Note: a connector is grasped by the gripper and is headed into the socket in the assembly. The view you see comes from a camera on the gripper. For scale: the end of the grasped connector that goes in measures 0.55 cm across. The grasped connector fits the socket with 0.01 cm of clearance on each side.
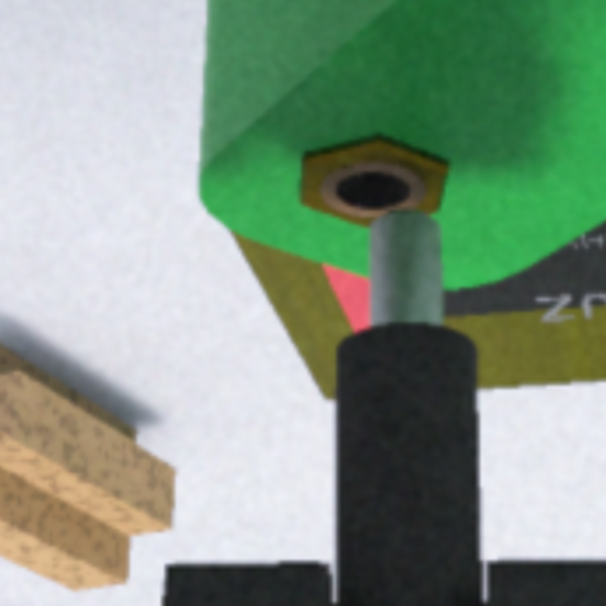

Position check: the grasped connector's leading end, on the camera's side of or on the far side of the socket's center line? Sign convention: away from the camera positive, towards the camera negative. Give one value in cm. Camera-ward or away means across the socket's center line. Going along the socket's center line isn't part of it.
0.0

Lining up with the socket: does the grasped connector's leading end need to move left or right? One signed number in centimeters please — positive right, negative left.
-0.2

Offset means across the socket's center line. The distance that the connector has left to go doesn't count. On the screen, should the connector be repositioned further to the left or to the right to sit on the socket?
It should be repositioned further to the left.

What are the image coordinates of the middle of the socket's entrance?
[373, 190]

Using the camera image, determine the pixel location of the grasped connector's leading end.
[405, 220]

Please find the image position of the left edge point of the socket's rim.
[335, 190]

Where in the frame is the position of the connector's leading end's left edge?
[379, 220]

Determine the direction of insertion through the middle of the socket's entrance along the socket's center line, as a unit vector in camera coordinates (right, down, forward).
[0.02, -0.95, 0.31]

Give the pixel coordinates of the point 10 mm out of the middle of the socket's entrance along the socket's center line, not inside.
[371, 309]

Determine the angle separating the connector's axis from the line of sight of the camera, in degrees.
60.8°

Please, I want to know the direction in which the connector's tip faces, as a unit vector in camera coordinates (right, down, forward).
[0.00, -0.95, 0.31]

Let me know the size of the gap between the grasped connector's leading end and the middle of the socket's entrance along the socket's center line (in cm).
0.3 cm

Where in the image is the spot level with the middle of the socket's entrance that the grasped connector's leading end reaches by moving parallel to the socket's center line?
[405, 190]

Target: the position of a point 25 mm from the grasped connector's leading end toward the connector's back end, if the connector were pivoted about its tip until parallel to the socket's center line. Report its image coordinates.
[401, 532]
